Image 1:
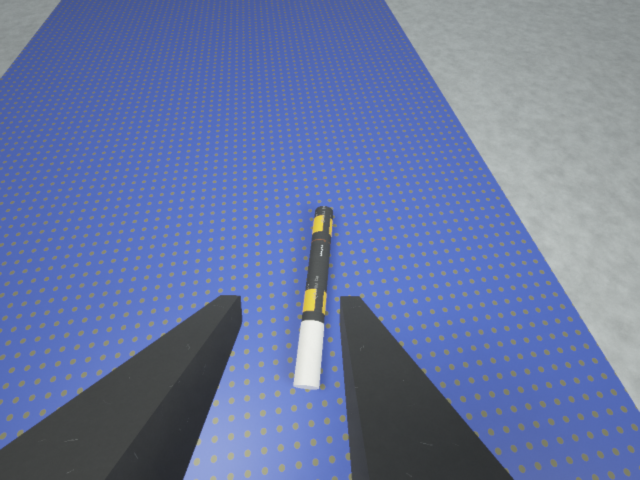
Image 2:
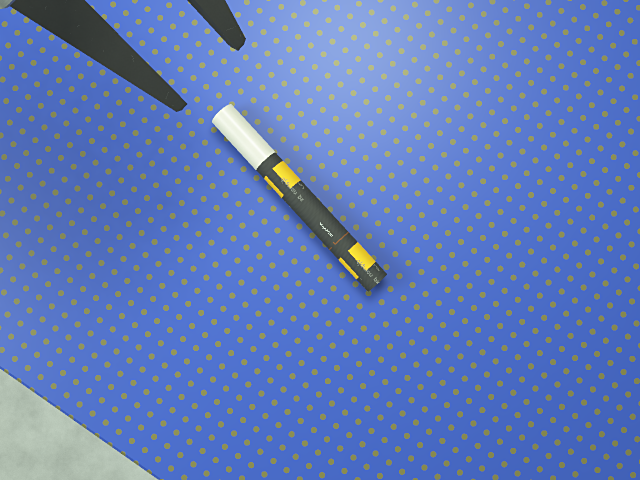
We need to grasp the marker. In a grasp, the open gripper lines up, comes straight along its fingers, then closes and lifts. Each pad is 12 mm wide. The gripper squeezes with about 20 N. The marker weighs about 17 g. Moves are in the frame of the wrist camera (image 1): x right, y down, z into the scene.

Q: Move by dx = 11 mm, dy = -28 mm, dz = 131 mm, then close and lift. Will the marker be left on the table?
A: Yes

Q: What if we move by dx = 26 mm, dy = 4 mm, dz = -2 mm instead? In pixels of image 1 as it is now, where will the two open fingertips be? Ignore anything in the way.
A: [318, 322] and [417, 322]

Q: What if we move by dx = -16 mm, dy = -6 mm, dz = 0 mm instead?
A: [194, 291] and [292, 292]

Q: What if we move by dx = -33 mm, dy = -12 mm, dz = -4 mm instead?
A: [139, 273] and [241, 274]

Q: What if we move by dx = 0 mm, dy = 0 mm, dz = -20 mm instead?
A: [223, 323] and [344, 324]

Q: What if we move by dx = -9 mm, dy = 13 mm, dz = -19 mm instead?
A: [193, 367] and [312, 368]

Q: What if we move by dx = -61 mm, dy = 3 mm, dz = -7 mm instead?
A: [49, 322] and [153, 323]

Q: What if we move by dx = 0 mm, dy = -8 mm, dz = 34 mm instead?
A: [259, 273] and [334, 273]

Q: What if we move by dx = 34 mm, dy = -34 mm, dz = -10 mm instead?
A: [341, 205] and [449, 206]
